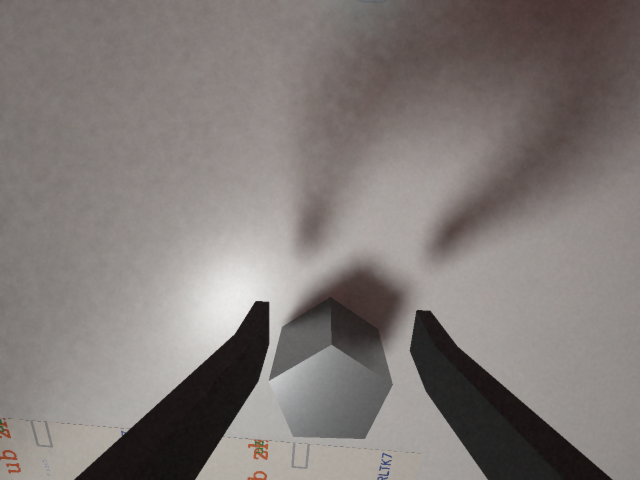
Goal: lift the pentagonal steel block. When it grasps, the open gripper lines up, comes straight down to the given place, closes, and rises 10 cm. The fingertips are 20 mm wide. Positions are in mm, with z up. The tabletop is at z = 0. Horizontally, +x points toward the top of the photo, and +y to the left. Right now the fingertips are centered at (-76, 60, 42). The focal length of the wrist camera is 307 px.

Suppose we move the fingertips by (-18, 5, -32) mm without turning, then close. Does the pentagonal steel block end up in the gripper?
No.

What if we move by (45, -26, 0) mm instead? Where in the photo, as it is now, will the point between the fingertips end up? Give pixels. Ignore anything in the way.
(413, 222)
